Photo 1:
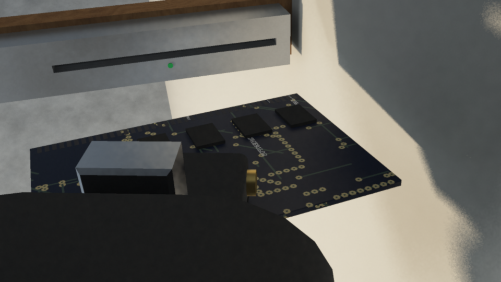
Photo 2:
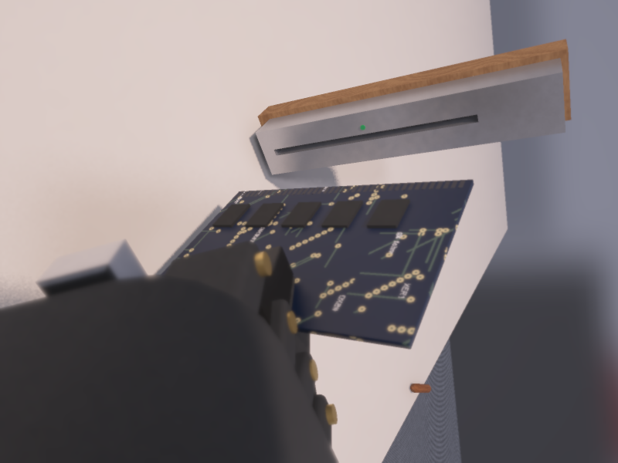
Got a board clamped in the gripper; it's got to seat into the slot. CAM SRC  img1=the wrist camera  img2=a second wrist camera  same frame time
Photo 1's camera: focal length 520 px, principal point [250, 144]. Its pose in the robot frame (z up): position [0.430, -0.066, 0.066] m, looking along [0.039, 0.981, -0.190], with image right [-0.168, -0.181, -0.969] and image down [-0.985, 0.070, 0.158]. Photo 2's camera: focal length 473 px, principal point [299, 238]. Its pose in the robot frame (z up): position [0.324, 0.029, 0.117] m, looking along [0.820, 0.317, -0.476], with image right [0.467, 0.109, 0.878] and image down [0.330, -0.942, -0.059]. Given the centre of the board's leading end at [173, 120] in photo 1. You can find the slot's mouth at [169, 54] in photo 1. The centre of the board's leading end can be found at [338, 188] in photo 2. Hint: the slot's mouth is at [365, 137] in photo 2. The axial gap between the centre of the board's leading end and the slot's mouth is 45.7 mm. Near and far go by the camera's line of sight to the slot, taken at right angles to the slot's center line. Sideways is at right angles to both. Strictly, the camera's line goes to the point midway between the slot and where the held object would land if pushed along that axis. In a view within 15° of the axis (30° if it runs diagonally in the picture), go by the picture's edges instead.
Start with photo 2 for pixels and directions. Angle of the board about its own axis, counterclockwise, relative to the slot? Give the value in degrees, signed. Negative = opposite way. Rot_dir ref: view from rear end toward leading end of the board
0
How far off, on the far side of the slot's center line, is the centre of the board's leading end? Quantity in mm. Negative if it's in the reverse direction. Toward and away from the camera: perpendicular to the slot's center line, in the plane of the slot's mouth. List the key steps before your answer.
Photo 2: leading end at [338, 188], slot at [365, 137]
Photo 1: leading end at [173, 120], slot at [169, 54]
Let g be the gap along the axis, d the offset away from photo 2's camera, and s the offset to the right in photo 2
s ≈ 1.1 mm
In photo 2 it looks 17.6 mm out along the axis: 0.48 g + 0.88 d - 0.01 s = 17.6
In photo 1 it looks 19.3 mm out along the axis: 0.38 g - 0.56 d - 0.74 s = 19.3
Solving: g = 45.7 mm, d = -4.9 mm
=> -4.9
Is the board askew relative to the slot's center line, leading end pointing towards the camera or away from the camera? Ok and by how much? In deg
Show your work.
If it were straight, the board would be seen about 35° from end-on
It's seen about 43° from end-on
Its rear end leans 43 - 35 = 8° away from the camera, so its leading end points towards the camera
=> 8° towards
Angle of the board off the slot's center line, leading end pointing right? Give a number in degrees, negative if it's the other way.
3
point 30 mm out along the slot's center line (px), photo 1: [179, 88]
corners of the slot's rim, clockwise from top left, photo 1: [53, 65], [274, 38], [274, 45], [55, 72]
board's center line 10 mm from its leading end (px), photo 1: [182, 134]
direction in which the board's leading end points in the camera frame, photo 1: [-0.36, -0.44, 0.82]
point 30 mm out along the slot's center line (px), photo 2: [343, 173]
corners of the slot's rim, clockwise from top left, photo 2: [275, 149], [475, 114], [476, 122], [277, 155]
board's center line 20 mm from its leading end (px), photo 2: [311, 226]
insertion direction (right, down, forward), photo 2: [0.36, -0.58, 0.73]
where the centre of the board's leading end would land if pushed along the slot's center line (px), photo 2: [373, 128]
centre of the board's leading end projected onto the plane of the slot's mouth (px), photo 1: [158, 63]
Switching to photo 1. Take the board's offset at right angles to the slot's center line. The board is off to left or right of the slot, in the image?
Left
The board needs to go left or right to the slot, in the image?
Right
